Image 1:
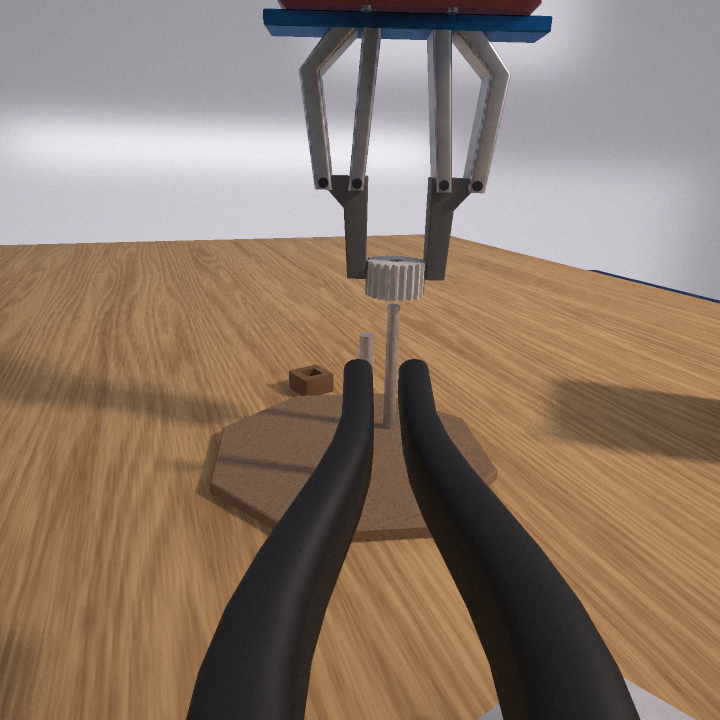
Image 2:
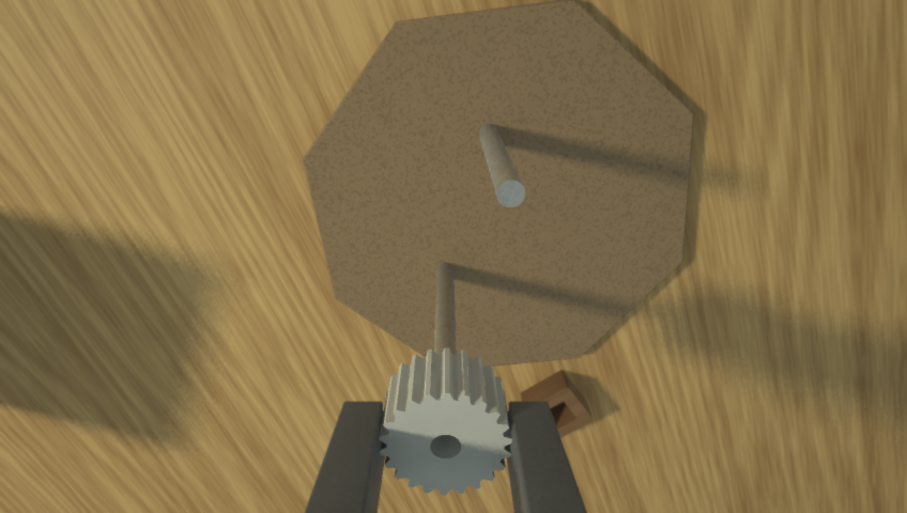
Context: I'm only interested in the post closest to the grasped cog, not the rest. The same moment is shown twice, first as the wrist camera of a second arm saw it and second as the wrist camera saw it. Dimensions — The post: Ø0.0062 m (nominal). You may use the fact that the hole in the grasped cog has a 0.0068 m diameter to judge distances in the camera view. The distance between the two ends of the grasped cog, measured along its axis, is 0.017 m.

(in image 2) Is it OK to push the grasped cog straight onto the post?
Yes. It's lined up and straight, so slide it straight on.
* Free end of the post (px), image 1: [394, 305]
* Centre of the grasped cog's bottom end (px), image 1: [394, 294]
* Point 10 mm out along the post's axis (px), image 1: [394, 285]
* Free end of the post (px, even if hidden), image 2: [445, 383]
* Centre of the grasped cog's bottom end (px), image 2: [445, 397]
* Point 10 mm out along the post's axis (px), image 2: [445, 409]
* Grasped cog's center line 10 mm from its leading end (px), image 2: [445, 425]
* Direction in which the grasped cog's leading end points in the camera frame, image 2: [0.00, -0.42, 0.91]
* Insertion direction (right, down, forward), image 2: [0.00, -0.42, 0.91]
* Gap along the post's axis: 6 mm
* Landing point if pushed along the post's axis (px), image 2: [445, 383]
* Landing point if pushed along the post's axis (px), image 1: [393, 305]
